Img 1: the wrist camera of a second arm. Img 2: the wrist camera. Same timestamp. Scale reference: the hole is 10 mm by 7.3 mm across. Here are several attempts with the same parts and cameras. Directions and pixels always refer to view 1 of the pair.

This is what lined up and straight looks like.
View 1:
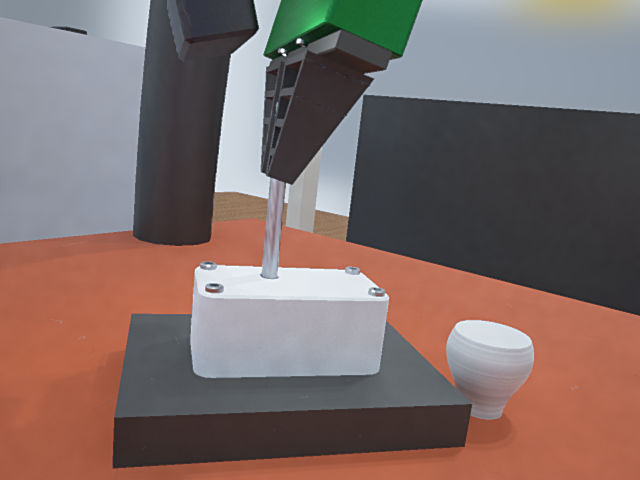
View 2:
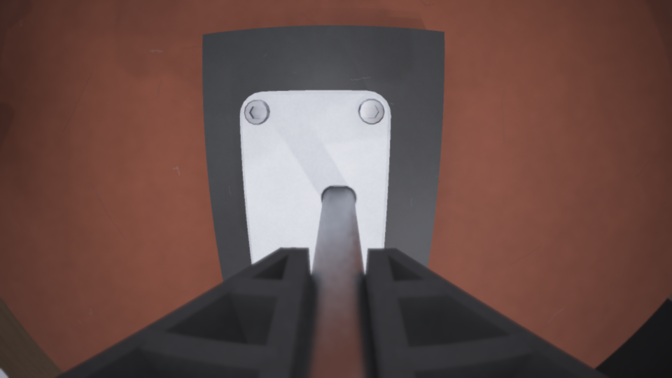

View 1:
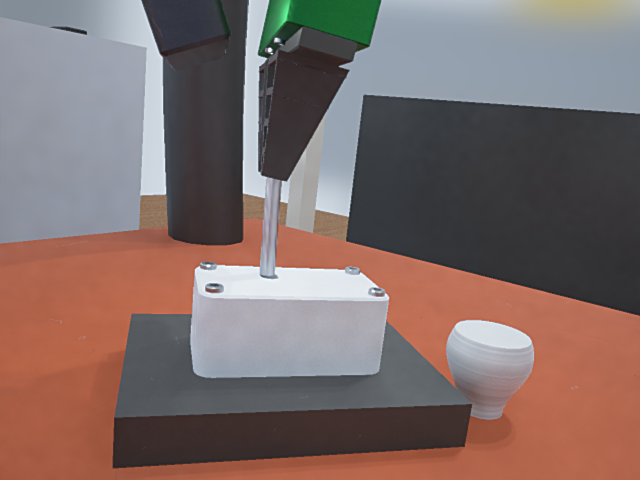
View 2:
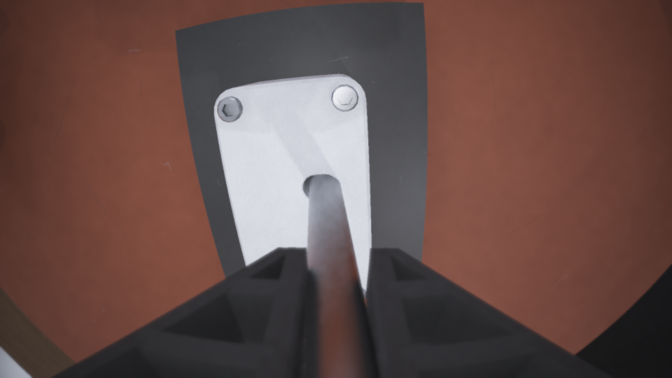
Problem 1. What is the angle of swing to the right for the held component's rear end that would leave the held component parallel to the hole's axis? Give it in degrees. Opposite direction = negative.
1

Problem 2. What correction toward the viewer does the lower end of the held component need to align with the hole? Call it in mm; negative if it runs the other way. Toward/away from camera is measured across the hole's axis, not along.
1.3

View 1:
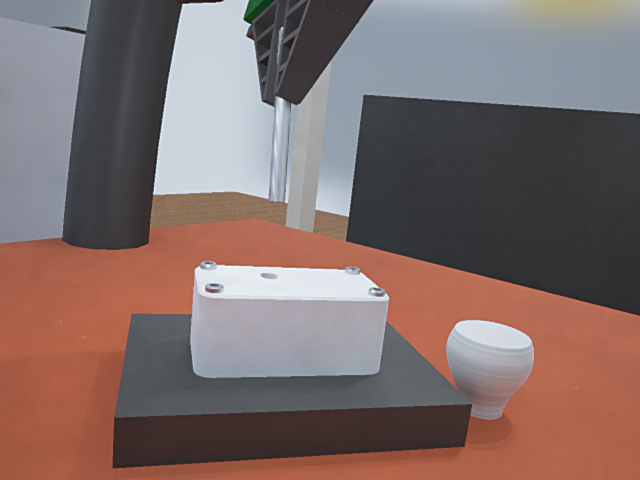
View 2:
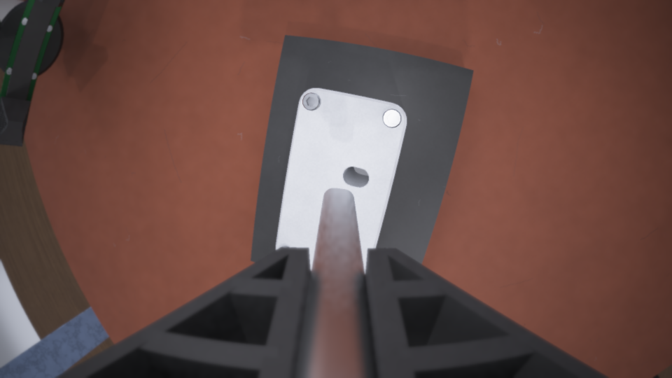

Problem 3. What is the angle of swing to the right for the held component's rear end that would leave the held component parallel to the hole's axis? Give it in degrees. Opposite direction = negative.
2

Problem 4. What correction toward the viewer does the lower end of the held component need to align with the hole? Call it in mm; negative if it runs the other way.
0.3
